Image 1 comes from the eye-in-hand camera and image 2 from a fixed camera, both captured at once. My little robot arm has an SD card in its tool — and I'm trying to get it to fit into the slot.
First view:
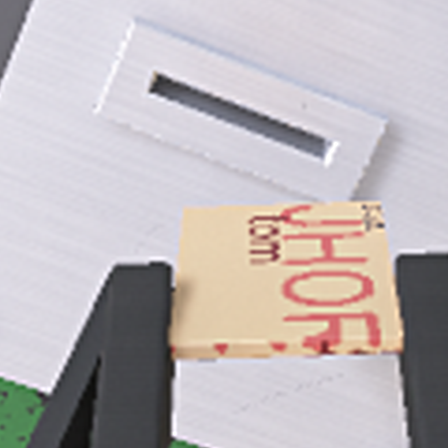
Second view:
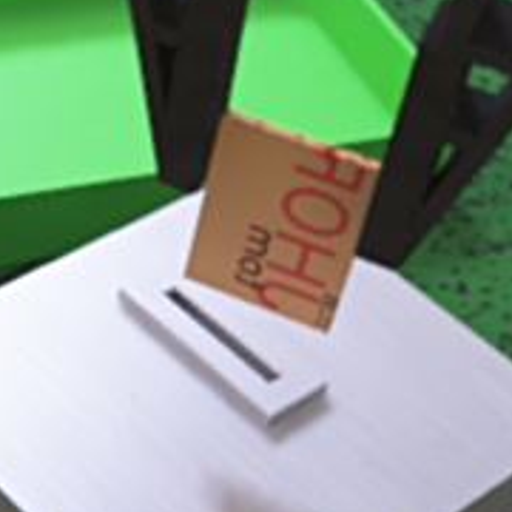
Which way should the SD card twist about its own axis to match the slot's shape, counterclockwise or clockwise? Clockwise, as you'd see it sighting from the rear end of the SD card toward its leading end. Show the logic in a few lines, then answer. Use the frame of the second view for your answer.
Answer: Across its leading end, its midline runs from [184, 274] to [329, 331]
Matched to the slot, that would run from [202, 258] to [312, 348]
So it's rolled about 25° counterclockwise
Answer: clockwise

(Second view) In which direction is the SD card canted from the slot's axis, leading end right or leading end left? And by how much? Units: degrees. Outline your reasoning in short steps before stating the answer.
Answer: Leading end at [256, 302]
30 mm back along its center line: [301, 150]
If it were straight, that would be at [301, 150]
The difference has a component of 0.0 px right
At about 7.08 px/mm, that's 0.0 / 7.08 = 0.0 mm
Its rear end leans asin(0.0 / 30) = 0° that way
Answer: 0 deg

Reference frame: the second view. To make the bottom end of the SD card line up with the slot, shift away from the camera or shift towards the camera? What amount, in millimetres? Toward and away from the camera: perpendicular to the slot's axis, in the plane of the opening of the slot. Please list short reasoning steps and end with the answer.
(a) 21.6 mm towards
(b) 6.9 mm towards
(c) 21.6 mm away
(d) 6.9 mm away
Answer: The second view: leading end at [256, 302], slot at [222, 333]
The first view: leading end at [282, 211], slot at [242, 119]
Let g be the gap along the axis, d the offset away from the second view's camera, and s the offset to the right in the second view
s ≈ 3.7 mm
In the second view it looks 5.9 mm out along the axis: 0.74 g + 0.68 d - 0.01 s = 5.9
In the first view it looks 11.1 mm out along the axis: 0.39 g - 0.9 d - 0.2 s = 11.1
Solving: g = 14.4 mm, d = -6.9 mm
Answer: d
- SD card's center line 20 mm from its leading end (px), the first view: [284, 291]
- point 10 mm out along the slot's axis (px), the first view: [241, 150]
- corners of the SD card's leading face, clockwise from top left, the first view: [183, 206], [380, 200], [380, 215], [184, 222]
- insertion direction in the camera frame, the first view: [-0.03, -0.35, 0.94]
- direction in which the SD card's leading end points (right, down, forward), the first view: [-0.03, -0.35, 0.94]
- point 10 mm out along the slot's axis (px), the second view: [235, 288]
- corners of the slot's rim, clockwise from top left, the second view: [164, 292], [176, 286], [282, 375], [270, 382]
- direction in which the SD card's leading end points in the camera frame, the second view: [-0.10, 0.70, 0.71]
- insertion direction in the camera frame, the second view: [-0.10, 0.70, 0.71]
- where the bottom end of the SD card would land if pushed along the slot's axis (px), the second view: [236, 367]
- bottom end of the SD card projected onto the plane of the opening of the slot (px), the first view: [280, 162]

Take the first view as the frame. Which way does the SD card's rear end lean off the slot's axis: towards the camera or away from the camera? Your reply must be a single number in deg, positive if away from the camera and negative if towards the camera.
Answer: 0
